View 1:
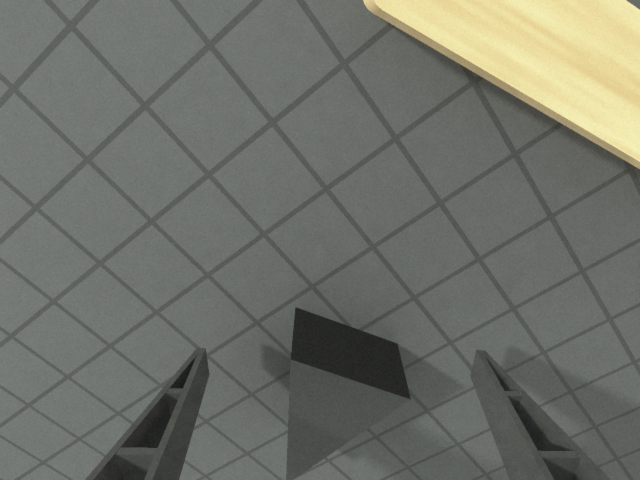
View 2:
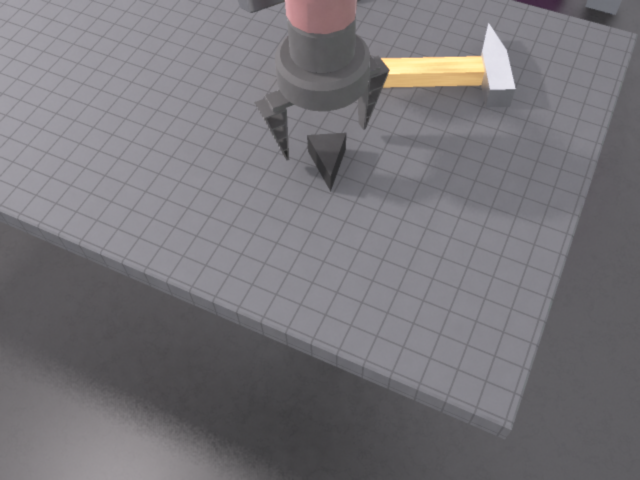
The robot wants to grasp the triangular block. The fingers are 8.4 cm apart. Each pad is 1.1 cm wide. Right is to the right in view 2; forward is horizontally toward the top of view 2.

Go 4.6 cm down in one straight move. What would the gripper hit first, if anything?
The table
